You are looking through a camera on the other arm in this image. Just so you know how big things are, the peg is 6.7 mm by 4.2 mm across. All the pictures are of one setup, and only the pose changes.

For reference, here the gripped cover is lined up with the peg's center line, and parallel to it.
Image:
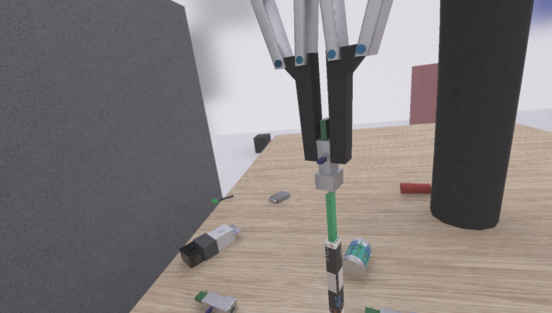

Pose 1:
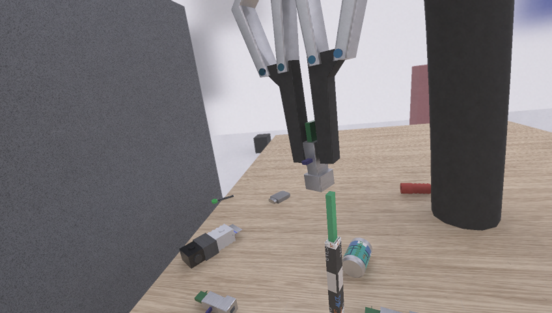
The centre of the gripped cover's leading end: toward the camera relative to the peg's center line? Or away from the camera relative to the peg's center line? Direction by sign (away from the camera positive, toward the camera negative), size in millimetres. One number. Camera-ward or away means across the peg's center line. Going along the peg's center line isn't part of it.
+3.2

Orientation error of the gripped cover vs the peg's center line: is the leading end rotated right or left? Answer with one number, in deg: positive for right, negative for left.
+3

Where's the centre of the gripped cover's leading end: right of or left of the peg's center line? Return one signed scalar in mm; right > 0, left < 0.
-6.5

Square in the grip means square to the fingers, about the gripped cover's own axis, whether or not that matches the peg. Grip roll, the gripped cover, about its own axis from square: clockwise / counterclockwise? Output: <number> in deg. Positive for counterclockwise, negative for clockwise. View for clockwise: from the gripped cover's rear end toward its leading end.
-10

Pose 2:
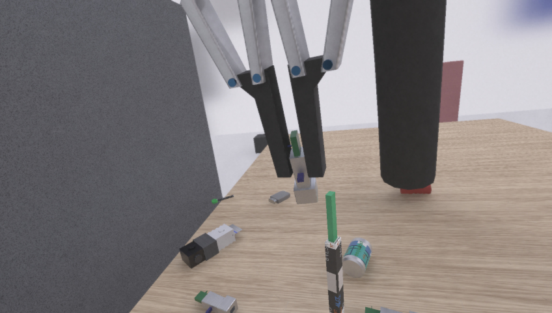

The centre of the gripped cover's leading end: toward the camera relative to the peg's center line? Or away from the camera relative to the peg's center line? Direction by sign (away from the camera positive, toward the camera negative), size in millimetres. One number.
-6.8

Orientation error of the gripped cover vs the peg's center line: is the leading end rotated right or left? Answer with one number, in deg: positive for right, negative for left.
+6

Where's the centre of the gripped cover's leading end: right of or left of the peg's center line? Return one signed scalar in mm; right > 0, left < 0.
-15.2

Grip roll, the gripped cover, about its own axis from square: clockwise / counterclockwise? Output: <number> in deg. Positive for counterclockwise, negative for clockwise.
+11

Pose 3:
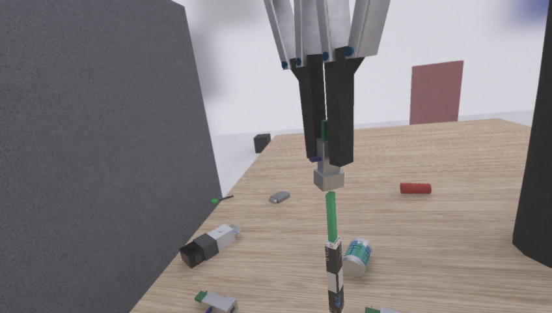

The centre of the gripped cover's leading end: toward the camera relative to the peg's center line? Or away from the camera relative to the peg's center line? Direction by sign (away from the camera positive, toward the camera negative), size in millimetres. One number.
+2.4

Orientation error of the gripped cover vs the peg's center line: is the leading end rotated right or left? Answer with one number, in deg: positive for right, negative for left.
-4

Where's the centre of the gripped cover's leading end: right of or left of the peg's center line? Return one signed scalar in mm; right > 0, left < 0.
-0.9

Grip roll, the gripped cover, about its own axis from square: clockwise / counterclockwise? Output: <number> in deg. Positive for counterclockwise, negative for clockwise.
-16

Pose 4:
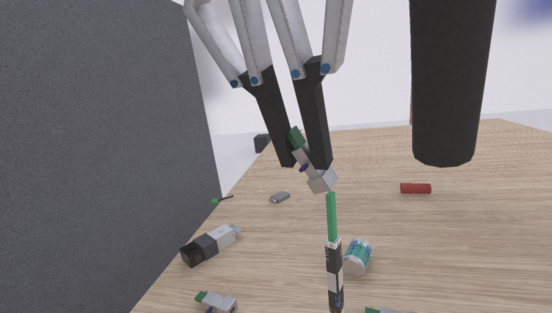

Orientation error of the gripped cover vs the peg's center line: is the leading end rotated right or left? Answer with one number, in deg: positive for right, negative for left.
+26

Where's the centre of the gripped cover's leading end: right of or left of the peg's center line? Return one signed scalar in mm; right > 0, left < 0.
-2.3

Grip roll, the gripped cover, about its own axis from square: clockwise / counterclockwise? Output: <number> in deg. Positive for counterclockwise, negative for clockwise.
-2

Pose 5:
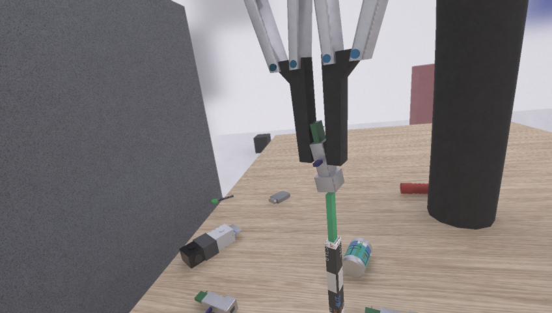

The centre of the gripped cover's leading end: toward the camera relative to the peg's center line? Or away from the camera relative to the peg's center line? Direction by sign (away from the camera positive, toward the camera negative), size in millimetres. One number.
+0.9

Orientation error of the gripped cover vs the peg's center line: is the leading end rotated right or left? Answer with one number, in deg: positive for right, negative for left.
+9

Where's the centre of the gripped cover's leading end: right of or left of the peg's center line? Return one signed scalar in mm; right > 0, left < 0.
+0.9

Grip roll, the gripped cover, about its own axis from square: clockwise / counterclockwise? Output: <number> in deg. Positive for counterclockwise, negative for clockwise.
0

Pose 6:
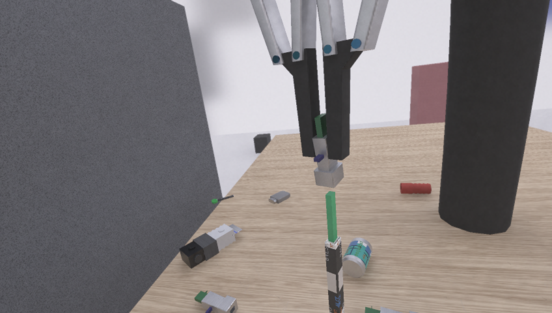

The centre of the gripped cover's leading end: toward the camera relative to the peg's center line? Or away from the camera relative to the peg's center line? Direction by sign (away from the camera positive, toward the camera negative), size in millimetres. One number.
+1.4

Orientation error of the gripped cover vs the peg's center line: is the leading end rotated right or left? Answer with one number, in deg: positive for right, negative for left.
+4

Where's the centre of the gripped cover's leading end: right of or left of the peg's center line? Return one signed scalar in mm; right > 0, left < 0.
+0.3

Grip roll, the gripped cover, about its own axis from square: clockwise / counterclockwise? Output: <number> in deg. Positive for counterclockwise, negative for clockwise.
0

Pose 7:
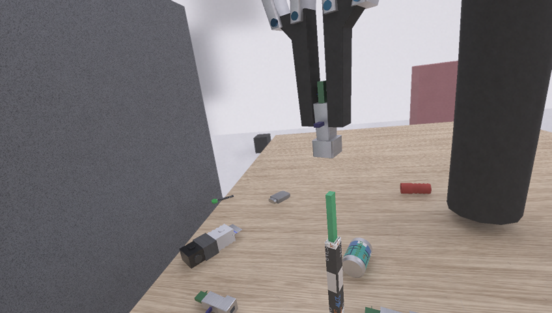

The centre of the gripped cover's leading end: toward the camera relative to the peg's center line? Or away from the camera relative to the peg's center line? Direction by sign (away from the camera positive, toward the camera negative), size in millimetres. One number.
-0.2

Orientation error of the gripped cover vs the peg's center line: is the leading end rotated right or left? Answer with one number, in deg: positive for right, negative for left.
0

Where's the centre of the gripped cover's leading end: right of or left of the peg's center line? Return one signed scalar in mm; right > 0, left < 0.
-0.1

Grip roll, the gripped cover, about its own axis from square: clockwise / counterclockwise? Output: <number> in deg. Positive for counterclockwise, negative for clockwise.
+4
